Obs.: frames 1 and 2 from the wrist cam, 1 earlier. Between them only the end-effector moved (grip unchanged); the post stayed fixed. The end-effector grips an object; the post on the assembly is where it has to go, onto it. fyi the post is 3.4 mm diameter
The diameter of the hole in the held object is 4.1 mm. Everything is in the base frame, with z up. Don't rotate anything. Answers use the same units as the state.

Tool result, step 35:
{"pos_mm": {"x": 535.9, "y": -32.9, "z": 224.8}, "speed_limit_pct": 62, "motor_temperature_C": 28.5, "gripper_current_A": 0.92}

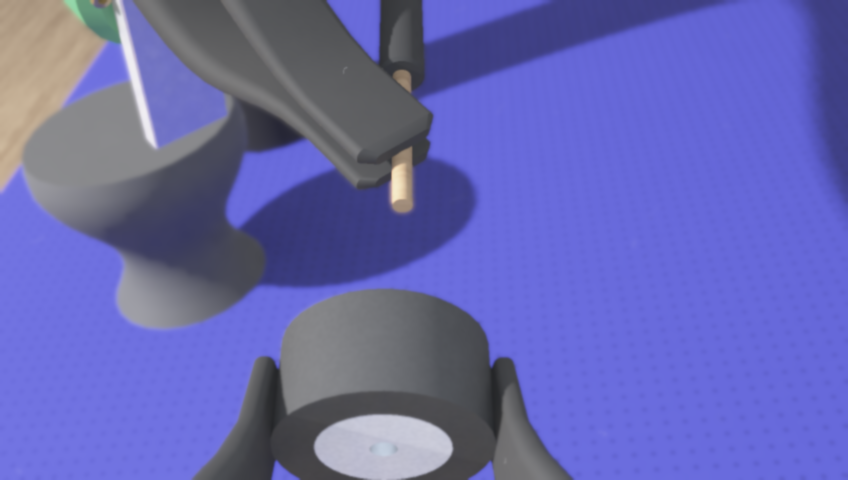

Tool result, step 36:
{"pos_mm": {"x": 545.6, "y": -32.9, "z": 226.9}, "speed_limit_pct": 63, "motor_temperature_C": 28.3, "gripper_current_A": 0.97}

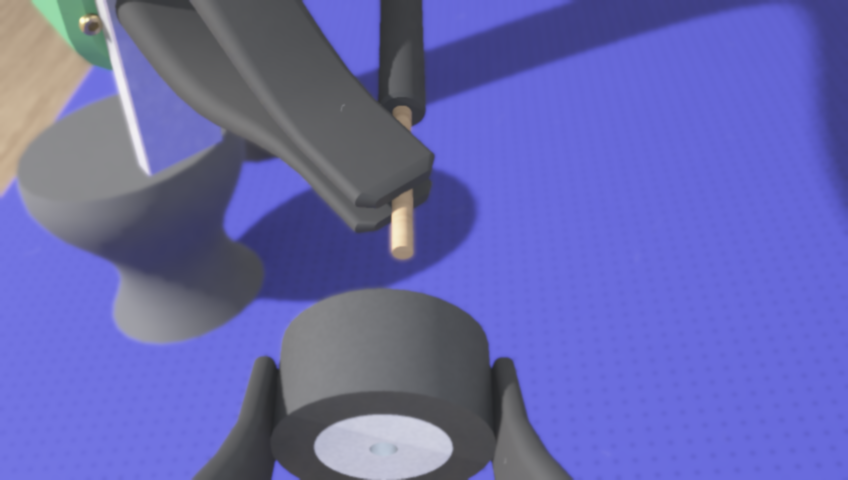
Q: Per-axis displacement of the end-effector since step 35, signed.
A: {"x": 9.7, "y": 0.0, "z": 2.1}

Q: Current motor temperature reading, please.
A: 28.3 C
